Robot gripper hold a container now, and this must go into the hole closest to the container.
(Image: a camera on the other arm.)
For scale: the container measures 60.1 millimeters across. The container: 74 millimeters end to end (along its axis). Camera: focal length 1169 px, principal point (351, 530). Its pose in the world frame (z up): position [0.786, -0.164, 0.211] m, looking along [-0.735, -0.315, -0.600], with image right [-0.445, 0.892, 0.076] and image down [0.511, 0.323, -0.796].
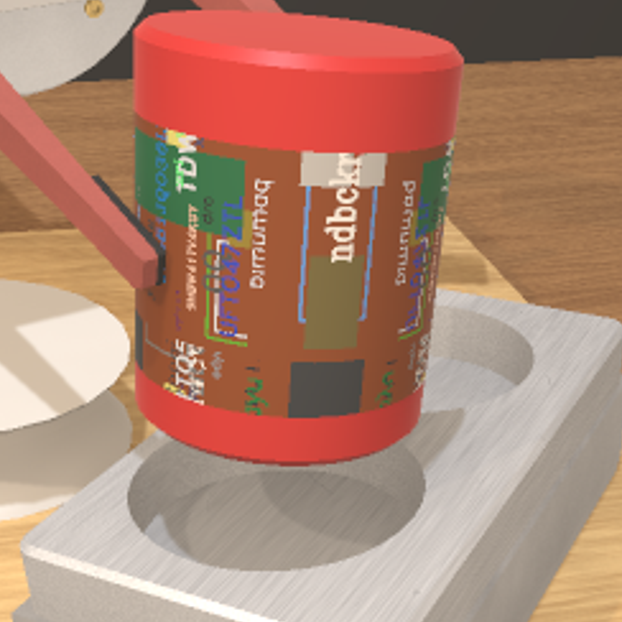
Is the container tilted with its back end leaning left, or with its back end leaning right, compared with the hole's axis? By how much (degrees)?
right, 6°
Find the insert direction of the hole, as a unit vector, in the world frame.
[0.00, 0.11, -0.99]
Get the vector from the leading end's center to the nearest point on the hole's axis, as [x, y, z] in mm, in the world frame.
[7.9, 3.1, 0.3]
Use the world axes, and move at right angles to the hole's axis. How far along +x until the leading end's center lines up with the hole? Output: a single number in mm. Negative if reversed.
+7.9
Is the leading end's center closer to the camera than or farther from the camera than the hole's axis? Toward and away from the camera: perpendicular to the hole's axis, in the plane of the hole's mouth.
farther
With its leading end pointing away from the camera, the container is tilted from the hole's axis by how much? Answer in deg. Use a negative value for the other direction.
-4
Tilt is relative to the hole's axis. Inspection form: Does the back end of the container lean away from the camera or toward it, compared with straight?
The back end leans 4° away from the camera.
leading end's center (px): (278, 406)
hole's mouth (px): (277, 483)
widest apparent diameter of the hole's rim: 298 px
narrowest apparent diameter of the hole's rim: 157 px
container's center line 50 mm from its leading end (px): (293, 167)
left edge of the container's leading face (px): (145, 400)
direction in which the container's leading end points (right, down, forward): [-0.08, 0.87, 0.49]
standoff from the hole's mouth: 14.1 mm
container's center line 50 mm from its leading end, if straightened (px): (264, 172)
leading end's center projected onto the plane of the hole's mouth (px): (282, 463)
